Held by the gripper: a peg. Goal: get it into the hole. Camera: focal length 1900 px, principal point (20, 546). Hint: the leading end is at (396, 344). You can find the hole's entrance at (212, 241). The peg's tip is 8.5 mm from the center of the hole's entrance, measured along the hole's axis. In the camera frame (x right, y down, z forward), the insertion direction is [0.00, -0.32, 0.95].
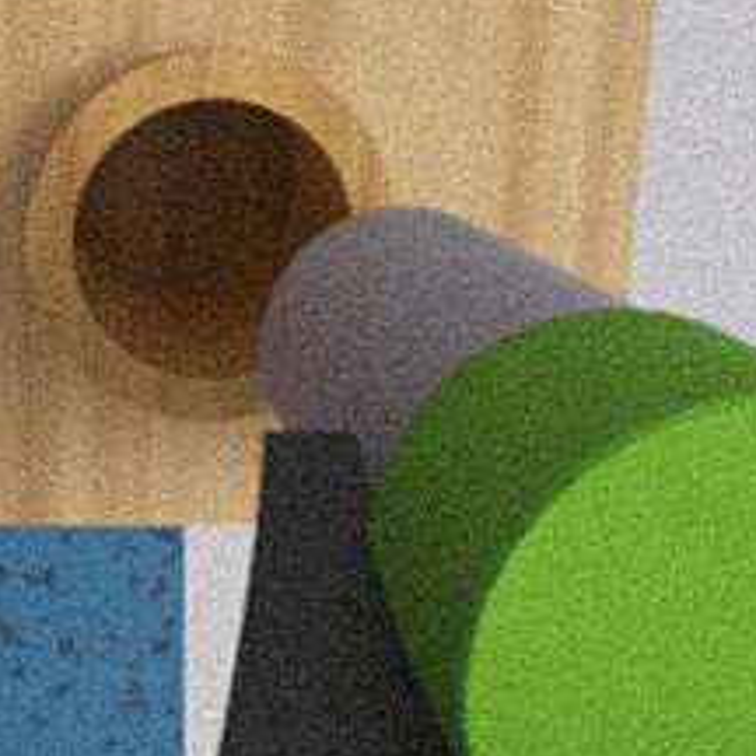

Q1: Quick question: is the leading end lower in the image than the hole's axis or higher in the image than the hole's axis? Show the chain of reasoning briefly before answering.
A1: Leading end at (396, 344), hole at (212, 241)
Gap along the axis ≈ 8.5 mm
Pushed straight in, it lands at (382, 327)
Its miss has a component of 86.4 px down in the image
Scale that way ≈ 8.85 px/mm
Offset = 86.4 / 8.85 = 9.8 mm
Answer: lower

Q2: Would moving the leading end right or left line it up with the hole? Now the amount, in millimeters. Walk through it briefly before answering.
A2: Leading end at (396, 344), hole at (212, 241)
Gap along the axis ≈ 8.5 mm
Pushed straight in, it lands at (382, 327)
Its miss has a component of 174.4 px right
Scale that way ≈ 8.91 px/mm
Offset = 174.4 / 8.91 = 19.6 mm
Answer: 19.6 mm left

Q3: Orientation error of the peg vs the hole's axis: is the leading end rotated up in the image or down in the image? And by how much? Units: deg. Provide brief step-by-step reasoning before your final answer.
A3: Leading end at (396, 344)
50 mm back along its center line: (507, 449)
If it were straight, that would be at (508, 473)
The difference has a component of 24.0 px up in the image
At about 11.55 px/mm, that's 24.0 / 11.55 = 2.1 mm
Its rear end leans asin(2.1 / 50) = 2° that way, so its leading end points down in the image
Answer: 2 degrees down

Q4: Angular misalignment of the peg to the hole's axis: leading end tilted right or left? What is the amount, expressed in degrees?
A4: 0 degrees

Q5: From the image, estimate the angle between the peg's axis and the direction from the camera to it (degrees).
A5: 15

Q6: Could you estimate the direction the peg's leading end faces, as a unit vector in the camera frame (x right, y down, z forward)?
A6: [0.01, -0.28, 0.96]
